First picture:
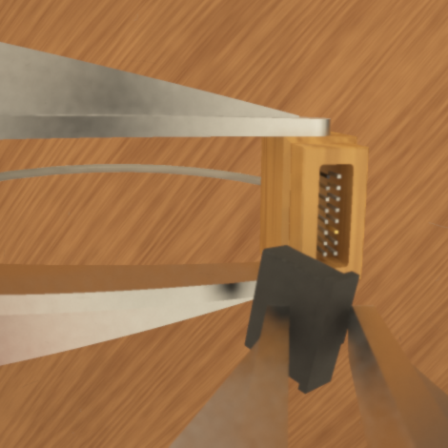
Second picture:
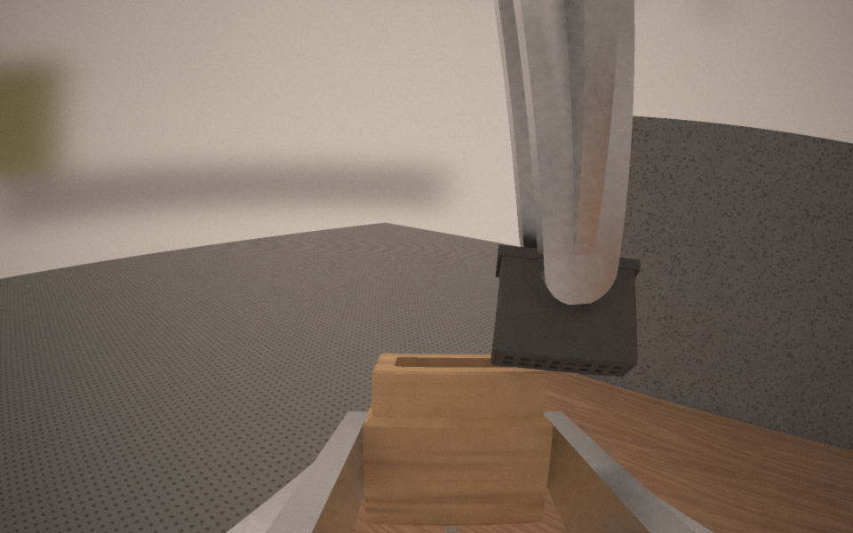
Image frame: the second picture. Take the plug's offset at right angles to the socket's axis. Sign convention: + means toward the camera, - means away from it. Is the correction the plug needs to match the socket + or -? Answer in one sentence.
The correction is -.
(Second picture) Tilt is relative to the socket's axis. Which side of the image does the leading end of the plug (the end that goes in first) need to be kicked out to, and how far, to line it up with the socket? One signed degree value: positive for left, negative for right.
-4°
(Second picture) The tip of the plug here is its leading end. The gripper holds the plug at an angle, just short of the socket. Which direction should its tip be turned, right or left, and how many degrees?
Right, 4 degrees
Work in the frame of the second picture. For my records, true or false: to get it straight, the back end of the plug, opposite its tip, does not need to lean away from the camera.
True
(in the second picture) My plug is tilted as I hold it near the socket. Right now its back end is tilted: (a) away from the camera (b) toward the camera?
a
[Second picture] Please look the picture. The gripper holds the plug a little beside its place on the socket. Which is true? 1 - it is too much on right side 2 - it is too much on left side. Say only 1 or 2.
1
